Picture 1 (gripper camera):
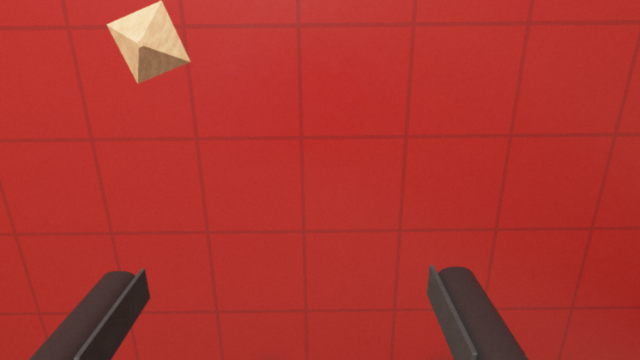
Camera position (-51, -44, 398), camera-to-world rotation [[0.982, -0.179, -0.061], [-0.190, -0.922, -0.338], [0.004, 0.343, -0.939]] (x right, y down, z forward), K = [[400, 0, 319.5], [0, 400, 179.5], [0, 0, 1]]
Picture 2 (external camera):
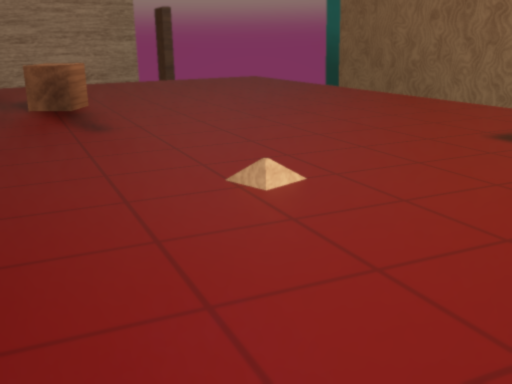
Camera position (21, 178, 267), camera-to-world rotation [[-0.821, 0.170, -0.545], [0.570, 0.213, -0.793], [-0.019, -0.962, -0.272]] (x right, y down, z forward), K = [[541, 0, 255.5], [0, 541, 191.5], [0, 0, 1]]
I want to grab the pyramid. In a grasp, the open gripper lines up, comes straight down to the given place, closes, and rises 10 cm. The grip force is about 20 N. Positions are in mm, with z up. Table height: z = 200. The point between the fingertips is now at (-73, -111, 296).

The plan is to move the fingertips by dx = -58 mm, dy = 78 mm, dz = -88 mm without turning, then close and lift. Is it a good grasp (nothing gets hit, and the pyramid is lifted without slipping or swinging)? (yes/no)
no

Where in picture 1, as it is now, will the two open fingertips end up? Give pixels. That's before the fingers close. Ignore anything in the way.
(45, 45) and (231, 43)
